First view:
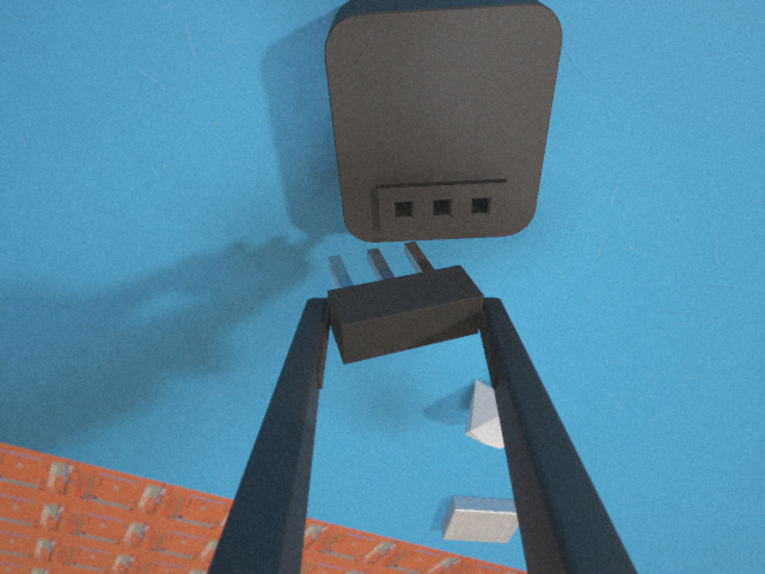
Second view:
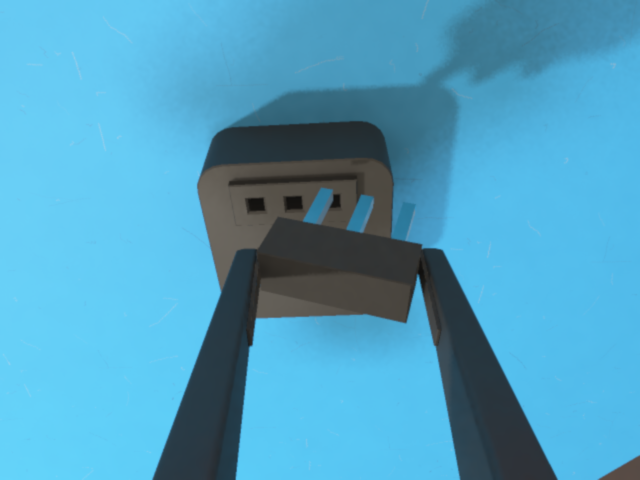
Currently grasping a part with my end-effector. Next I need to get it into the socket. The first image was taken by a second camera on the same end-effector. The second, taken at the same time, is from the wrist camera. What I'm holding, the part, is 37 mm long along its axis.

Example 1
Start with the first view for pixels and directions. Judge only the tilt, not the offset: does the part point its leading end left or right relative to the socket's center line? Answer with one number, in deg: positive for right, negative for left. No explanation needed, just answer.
-18
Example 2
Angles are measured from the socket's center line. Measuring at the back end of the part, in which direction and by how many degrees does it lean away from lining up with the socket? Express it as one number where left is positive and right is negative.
-18°
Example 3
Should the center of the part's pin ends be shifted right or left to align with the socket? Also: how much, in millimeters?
Right, 22.2 mm
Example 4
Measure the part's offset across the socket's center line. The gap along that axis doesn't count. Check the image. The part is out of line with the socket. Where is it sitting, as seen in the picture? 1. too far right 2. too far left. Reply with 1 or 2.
2
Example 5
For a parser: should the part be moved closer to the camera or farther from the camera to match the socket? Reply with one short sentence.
It should be moved closer to the camera.
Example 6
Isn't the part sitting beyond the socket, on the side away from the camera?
Yes
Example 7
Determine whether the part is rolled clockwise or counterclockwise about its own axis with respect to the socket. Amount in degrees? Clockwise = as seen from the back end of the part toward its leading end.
Clockwise, 3 degrees
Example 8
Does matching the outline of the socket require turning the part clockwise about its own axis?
No
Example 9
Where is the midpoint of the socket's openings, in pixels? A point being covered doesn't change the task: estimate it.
[441, 208]
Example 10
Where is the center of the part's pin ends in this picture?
[372, 253]
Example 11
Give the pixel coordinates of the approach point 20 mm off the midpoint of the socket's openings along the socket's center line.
[448, 244]
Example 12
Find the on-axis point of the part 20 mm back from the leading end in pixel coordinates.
[393, 291]
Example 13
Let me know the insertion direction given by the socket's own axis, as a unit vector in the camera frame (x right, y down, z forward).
[0.00, -0.62, 0.78]
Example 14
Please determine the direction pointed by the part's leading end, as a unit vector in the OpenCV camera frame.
[-0.30, -0.57, 0.76]
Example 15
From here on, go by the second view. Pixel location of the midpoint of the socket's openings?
[294, 204]
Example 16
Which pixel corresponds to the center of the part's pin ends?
[367, 200]
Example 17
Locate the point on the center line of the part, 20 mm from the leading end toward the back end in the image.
[349, 244]
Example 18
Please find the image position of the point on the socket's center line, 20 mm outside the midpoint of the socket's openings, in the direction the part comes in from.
[292, 244]
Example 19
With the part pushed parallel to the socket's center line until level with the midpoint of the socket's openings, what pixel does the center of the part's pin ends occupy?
[364, 179]
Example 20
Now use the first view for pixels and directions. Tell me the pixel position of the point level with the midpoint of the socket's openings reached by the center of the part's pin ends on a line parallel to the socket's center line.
[373, 233]
